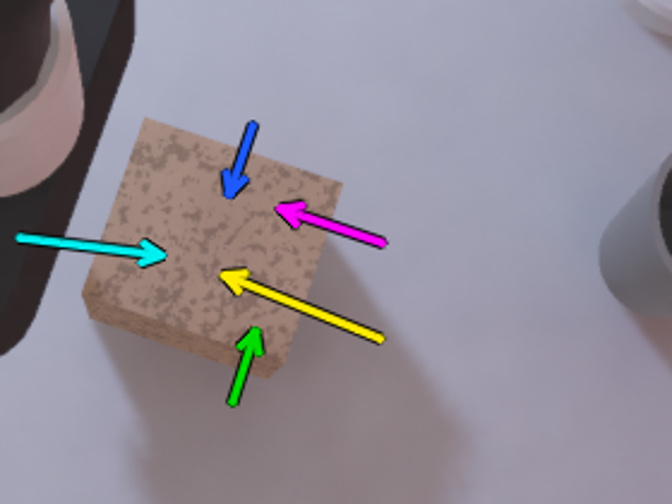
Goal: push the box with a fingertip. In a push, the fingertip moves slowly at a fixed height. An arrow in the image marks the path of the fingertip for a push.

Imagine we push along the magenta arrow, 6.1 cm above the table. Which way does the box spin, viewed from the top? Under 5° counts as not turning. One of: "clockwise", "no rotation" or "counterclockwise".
counterclockwise
